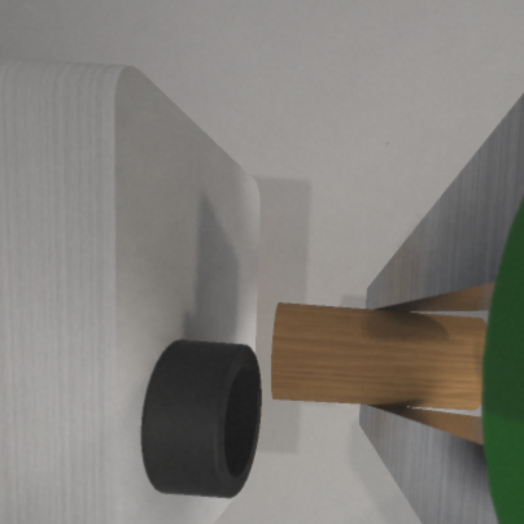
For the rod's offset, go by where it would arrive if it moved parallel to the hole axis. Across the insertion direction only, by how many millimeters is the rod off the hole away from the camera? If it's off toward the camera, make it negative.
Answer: +11.7 mm

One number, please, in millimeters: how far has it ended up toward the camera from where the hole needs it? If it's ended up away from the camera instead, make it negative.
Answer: -11.7 mm

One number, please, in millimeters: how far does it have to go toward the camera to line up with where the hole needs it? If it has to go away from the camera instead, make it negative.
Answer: +11.7 mm

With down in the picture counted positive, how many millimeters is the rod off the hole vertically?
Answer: -14.7 mm

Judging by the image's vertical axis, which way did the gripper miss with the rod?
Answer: Up

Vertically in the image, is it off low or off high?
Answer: High

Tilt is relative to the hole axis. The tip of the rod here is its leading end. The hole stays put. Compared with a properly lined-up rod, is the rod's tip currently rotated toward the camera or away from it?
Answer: The tip is rotated 7° toward the camera.

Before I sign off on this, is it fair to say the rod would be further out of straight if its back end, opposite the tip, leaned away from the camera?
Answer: Yes

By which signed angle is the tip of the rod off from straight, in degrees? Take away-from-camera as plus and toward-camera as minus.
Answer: -7°
